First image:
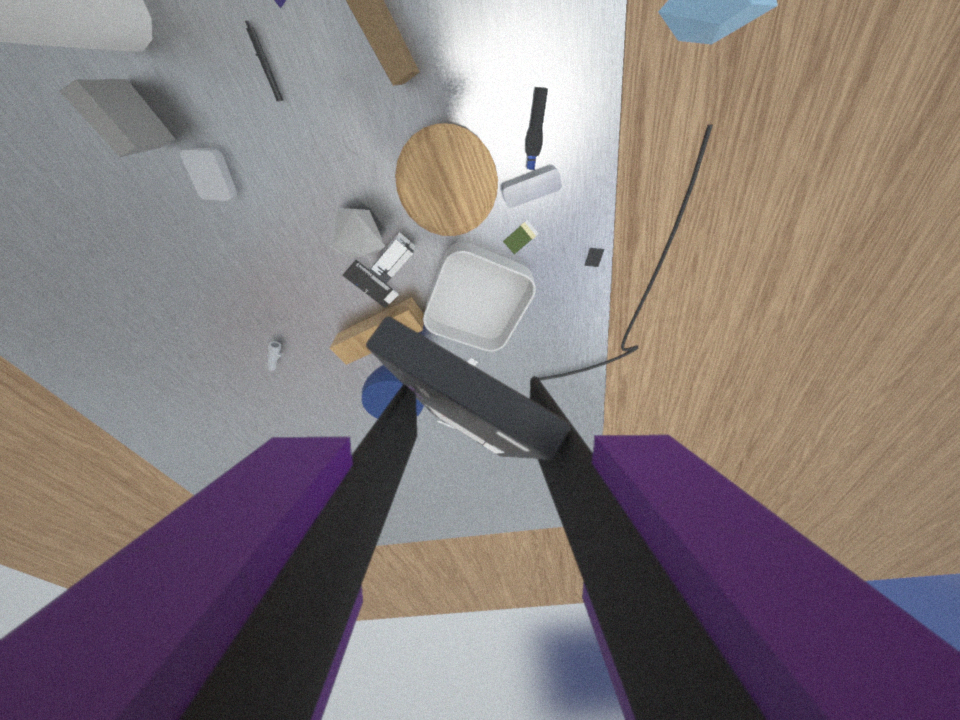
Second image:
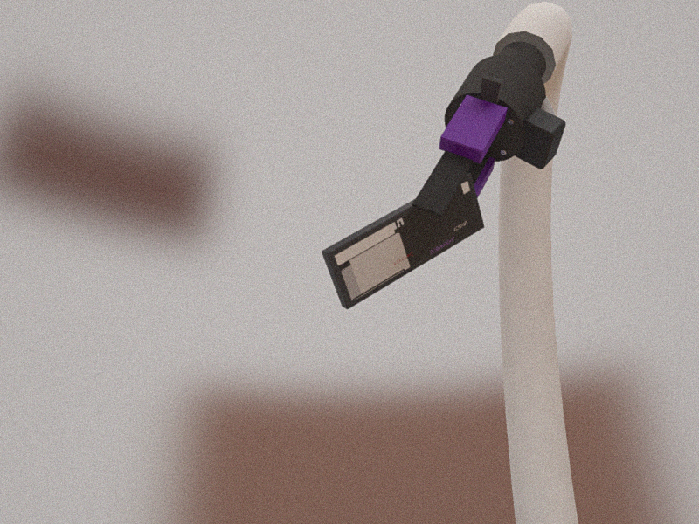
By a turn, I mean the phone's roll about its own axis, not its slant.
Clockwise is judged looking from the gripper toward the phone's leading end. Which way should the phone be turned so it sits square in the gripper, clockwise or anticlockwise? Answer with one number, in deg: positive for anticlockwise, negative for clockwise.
32

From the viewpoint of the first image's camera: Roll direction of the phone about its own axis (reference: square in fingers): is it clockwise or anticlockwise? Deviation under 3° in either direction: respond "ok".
clockwise
